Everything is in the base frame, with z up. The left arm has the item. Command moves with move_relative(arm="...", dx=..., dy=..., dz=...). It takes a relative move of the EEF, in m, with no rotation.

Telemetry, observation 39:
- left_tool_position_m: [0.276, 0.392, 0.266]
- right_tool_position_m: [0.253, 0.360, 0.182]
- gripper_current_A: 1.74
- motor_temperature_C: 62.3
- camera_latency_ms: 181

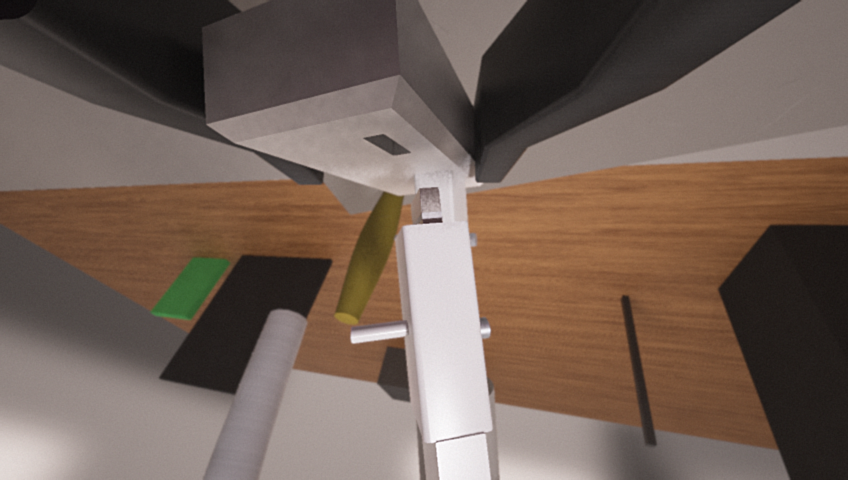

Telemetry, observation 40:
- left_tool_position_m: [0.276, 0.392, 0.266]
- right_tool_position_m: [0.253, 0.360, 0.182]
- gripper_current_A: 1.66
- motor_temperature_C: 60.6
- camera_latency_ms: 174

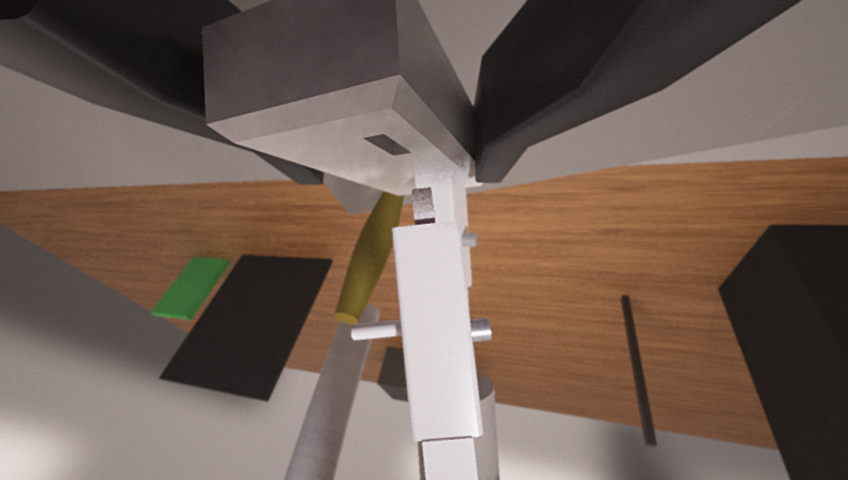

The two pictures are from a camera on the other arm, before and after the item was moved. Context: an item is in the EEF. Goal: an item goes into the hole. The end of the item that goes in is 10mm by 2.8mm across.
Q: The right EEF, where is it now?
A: [0.253, 0.360, 0.182]
